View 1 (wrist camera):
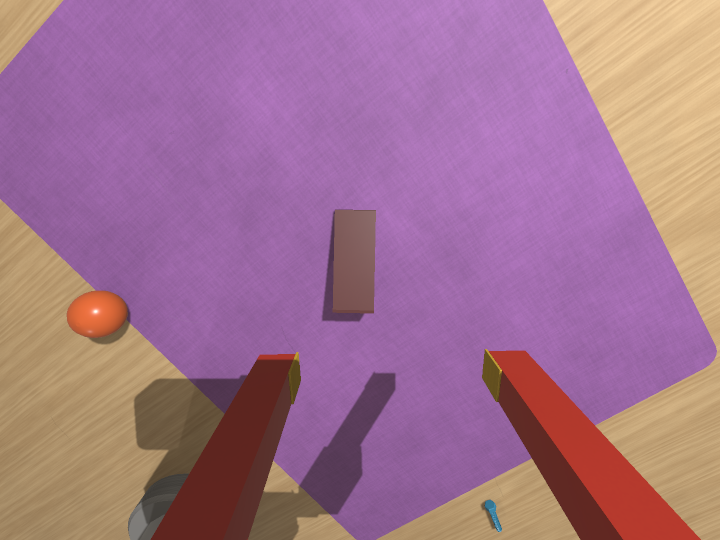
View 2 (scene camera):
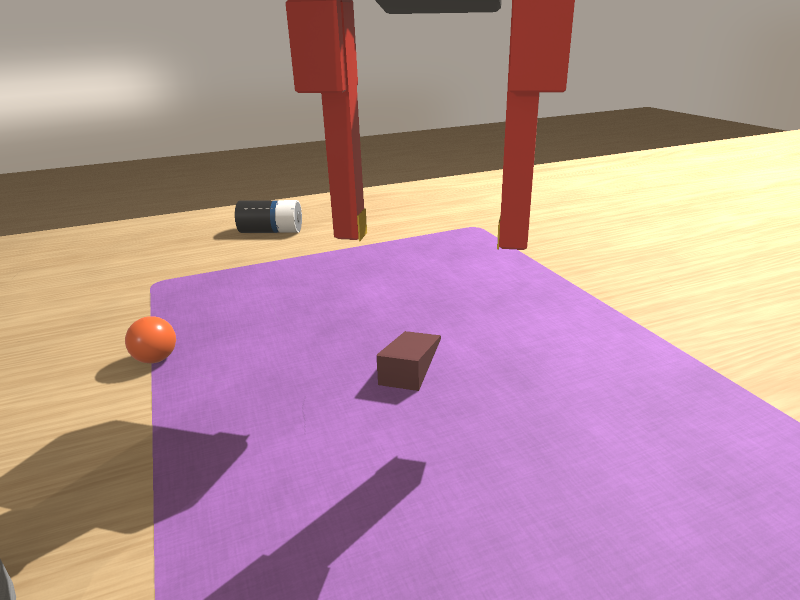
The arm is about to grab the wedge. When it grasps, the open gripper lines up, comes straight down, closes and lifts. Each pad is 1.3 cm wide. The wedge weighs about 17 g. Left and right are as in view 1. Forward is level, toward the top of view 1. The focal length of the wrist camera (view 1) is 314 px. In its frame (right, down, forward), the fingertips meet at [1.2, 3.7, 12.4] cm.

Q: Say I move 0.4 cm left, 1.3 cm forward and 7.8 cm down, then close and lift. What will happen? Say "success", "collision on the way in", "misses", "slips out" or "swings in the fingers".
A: success

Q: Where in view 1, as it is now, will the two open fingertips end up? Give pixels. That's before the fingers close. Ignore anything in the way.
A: [317, 275] and [433, 272]

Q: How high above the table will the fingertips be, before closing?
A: 1.3 cm

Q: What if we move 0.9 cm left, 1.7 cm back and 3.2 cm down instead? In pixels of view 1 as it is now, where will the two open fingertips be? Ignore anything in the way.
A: [296, 359] and [438, 357]

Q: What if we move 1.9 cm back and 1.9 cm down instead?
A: [309, 379] and [464, 377]

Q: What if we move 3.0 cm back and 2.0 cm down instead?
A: [311, 396] and [461, 394]
